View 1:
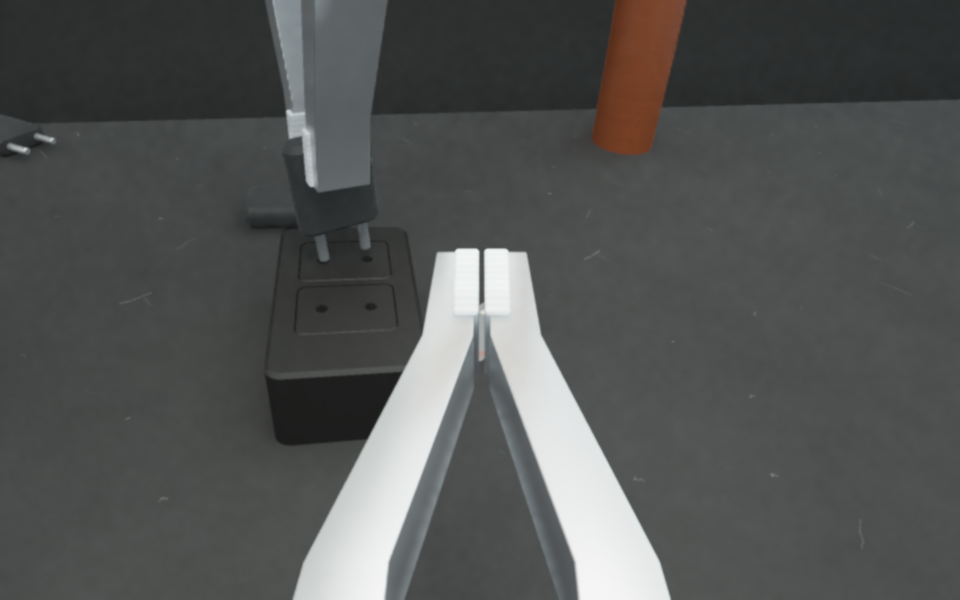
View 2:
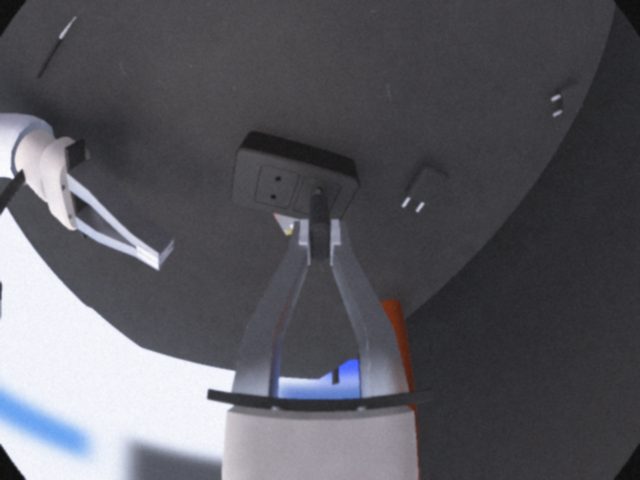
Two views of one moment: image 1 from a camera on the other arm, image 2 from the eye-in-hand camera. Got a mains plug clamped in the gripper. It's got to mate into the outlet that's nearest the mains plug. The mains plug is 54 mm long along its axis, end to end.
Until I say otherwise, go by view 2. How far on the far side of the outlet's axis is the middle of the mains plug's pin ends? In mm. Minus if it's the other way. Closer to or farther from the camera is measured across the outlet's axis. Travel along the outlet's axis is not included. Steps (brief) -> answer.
View 2: leading end at (318, 200), outlet at (316, 198)
View 1: leading end at (345, 253), outlet at (345, 259)
Let g be the gap along the axis, d the offset away from view 2's camera, and s the offset to the right in view 2
s ≈ 1.7 mm
In view 2 it looks 1.8 mm out along the axis: 0.61 g + 0.79 d - 0.01 s = 1.8
In view 1 it looks 0.2 mm across the axis (right is positive): 0.96 d - 0.29 s = 0.2
Solving: g = 2.0 mm, d = 0.7 mm
Final answer: 0.7
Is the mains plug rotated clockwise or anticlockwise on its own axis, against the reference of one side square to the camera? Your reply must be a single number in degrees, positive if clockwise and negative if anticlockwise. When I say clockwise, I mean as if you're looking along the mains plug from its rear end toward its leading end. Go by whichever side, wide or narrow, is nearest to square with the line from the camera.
2
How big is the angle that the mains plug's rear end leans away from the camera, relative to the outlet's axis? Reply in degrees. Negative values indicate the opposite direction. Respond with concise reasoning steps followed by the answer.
If it were straight, the mains plug would be seen about 38° from end-on
It's seen about 33° from end-on
Its rear end leans 38 - 33 = 5° nearer to the camera, so its leading end points further from the camera
Final answer: -5
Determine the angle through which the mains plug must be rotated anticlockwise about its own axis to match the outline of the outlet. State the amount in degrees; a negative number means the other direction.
-19
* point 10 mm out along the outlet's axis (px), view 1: (344, 240)
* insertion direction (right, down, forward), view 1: [-0.08, 0.80, 0.59]
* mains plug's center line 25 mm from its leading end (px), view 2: (319, 218)
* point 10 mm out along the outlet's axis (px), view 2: (316, 206)
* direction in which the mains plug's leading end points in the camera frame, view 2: [-0.03, -0.67, 0.74]
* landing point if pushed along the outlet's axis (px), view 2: (318, 199)
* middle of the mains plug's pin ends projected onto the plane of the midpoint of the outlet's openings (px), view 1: (345, 257)
